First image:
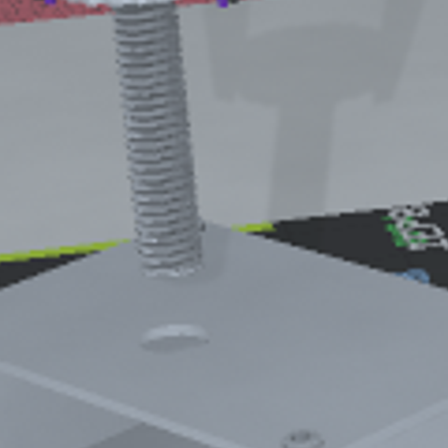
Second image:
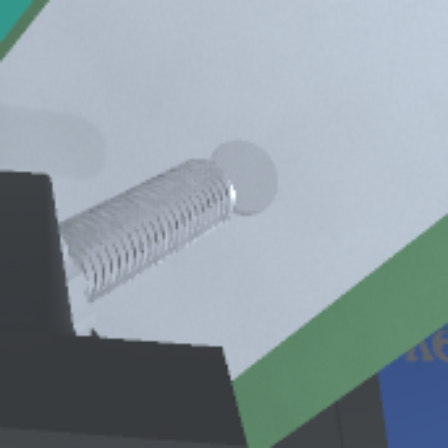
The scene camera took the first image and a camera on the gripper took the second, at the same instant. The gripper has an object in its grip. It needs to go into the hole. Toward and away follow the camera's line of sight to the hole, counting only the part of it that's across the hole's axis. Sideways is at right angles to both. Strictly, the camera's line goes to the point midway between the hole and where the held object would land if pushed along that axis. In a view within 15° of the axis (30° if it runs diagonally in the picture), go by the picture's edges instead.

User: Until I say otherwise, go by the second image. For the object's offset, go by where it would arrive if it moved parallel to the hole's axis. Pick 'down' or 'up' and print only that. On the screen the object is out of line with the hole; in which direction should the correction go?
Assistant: down
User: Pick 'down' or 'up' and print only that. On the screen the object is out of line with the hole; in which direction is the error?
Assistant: up
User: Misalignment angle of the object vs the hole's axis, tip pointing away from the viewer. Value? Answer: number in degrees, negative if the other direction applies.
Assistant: -2
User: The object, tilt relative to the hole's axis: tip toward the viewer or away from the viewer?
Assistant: toward
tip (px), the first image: (172, 268)
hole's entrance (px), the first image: (173, 338)
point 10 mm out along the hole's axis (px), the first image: (168, 286)
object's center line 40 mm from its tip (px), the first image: (148, 50)
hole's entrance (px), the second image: (241, 178)
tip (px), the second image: (204, 193)
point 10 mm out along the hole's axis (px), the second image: (214, 193)
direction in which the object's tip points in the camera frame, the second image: [0.57, -0.30, 0.76]
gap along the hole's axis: 13.5 mm
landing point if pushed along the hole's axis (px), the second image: (240, 172)
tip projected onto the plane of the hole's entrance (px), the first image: (178, 337)
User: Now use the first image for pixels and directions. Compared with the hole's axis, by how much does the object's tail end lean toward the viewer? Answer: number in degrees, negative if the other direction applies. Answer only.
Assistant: -2
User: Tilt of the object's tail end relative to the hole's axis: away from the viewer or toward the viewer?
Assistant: away
